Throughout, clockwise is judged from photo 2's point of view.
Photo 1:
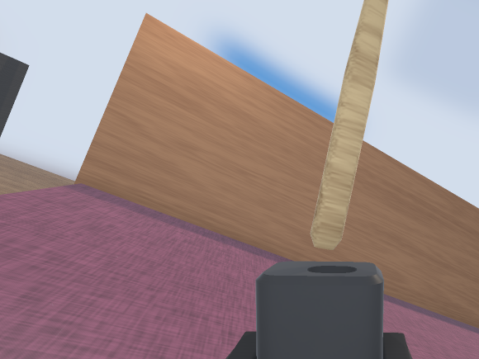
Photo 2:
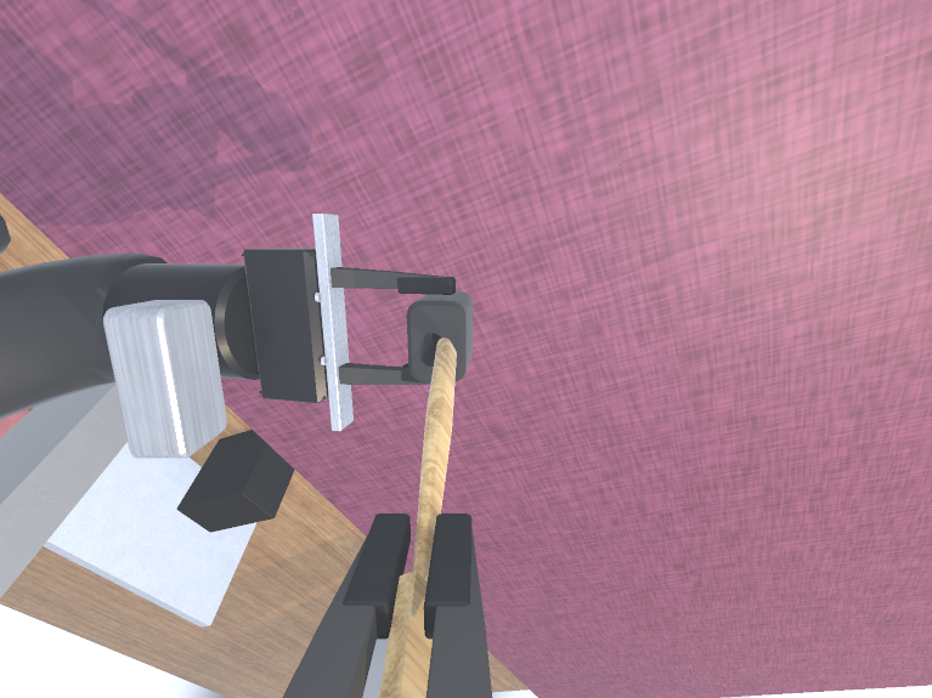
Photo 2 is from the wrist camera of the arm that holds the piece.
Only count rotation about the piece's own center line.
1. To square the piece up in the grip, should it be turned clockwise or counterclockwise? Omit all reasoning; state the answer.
Clockwise
